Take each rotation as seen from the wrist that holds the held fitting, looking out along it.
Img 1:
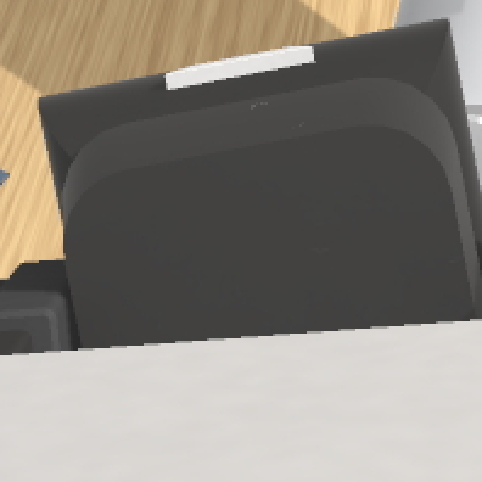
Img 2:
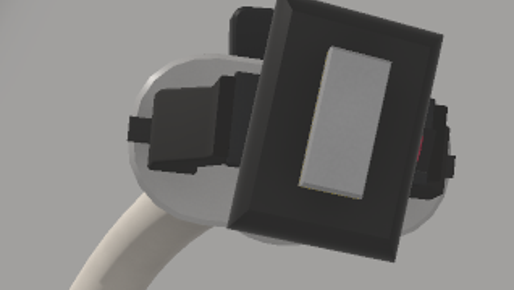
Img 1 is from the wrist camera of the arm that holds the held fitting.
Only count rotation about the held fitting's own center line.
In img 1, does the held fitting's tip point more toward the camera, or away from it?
away

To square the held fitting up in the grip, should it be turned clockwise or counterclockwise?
clockwise

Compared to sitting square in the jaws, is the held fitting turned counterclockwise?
yes
